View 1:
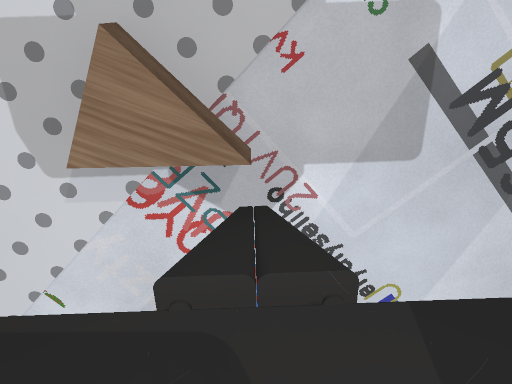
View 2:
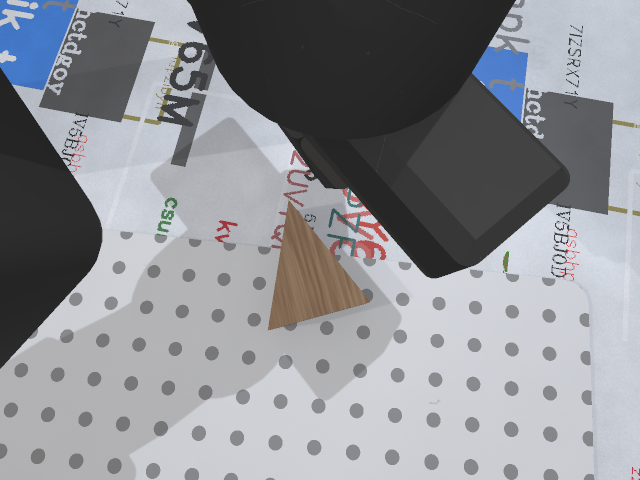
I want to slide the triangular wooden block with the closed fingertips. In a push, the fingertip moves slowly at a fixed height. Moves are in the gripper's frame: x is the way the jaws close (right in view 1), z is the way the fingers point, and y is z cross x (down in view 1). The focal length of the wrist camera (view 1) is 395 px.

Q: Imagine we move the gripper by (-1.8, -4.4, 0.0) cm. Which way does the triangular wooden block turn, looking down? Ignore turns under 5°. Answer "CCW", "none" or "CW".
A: CCW

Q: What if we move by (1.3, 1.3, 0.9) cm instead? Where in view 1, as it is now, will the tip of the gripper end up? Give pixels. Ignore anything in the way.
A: (287, 241)

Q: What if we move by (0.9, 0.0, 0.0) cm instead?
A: (279, 225)

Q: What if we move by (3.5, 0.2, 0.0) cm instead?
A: (345, 227)

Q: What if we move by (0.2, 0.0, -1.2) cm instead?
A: (260, 243)
